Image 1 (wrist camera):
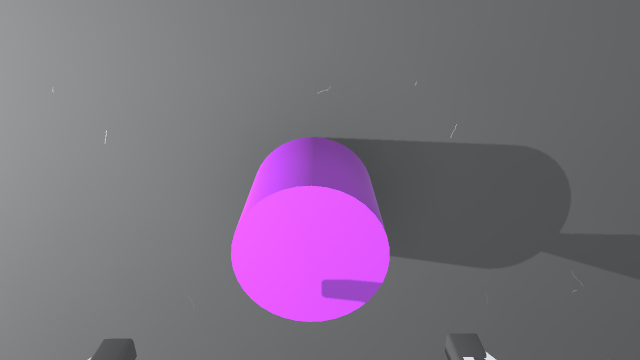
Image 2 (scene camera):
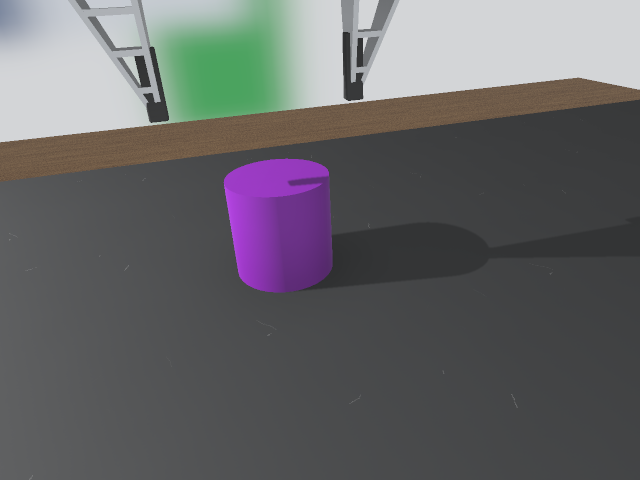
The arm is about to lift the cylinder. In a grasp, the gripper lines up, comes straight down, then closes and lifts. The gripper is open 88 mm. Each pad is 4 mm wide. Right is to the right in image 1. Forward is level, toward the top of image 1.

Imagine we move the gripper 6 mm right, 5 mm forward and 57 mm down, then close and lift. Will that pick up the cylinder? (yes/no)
yes
